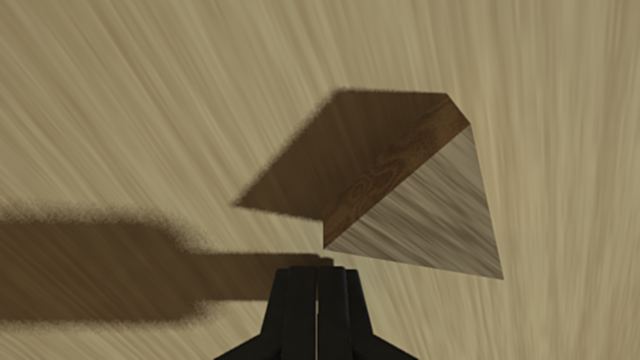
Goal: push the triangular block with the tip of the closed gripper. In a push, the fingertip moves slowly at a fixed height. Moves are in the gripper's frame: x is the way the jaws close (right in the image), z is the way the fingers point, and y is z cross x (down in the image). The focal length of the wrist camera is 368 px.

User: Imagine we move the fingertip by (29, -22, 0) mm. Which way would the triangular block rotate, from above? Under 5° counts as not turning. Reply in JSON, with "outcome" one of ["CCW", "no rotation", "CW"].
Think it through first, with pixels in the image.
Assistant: The push goes from (317, 290) to (432, 230).
In the image, it goes mostly right.
The center of mass is at (423, 204). Projected to the push's height, it's at (420, 196).
The push's line passes below the center of mass.
Pushing right, below the center of mass, turns it counterclockwise.
Answer: {"outcome": "CCW"}

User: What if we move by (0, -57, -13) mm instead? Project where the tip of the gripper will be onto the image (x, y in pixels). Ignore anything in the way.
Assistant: (317, 128)
